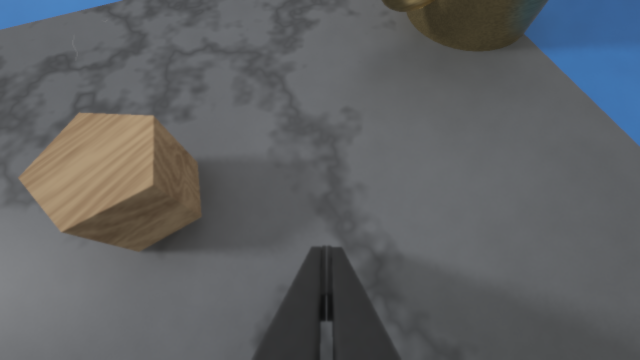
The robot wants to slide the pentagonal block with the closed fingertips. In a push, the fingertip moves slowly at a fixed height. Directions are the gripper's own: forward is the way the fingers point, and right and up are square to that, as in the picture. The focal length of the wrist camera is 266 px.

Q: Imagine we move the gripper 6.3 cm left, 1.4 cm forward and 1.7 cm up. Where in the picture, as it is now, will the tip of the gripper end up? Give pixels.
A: (159, 194)

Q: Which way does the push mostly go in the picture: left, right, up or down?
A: left

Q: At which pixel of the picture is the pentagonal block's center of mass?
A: (130, 182)

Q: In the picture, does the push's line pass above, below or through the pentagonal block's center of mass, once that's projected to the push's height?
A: Through it

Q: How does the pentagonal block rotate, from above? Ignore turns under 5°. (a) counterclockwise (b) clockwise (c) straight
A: c

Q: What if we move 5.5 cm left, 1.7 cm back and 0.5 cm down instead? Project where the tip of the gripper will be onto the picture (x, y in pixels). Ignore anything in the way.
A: (135, 304)

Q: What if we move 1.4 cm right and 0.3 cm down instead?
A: (367, 266)

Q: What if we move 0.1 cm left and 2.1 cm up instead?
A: (323, 197)
